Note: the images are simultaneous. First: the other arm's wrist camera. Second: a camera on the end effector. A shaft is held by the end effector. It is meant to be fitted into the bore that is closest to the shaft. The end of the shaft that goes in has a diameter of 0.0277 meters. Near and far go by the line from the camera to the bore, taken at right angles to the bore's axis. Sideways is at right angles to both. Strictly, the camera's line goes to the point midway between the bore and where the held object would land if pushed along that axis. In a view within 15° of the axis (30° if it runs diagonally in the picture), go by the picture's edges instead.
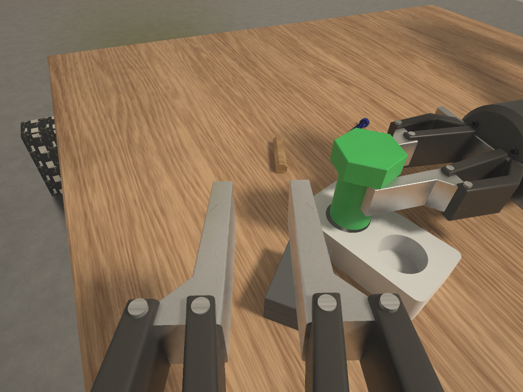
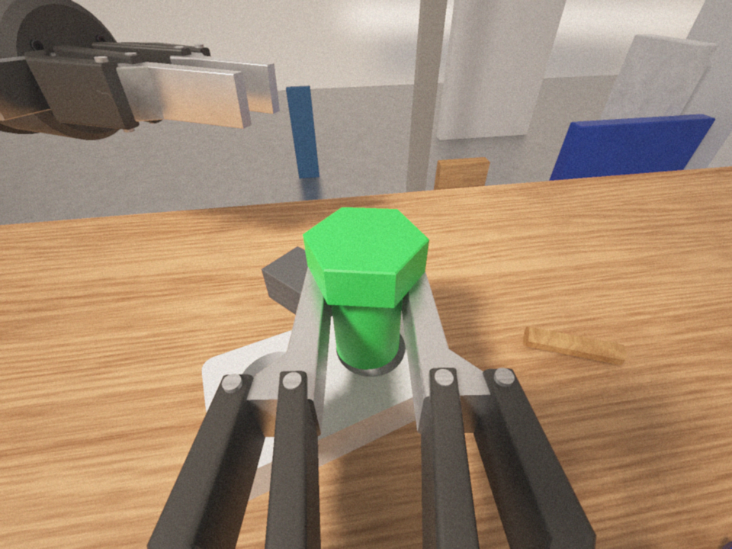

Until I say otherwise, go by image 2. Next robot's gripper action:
Move the shaft 1.4 mm right. Then push it straight in.
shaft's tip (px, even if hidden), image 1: (349, 216)
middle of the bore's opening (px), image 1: (348, 215)
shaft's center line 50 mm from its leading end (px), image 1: (366, 158)
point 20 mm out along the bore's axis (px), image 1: (354, 194)
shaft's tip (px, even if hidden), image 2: (367, 344)
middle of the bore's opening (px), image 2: (370, 346)
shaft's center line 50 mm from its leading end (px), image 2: (365, 255)
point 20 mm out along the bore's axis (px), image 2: (370, 315)
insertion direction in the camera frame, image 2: [0.01, 0.75, 0.66]
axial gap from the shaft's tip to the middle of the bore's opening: 1.3 mm
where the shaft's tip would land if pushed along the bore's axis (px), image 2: (367, 346)
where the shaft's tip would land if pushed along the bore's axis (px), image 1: (349, 217)
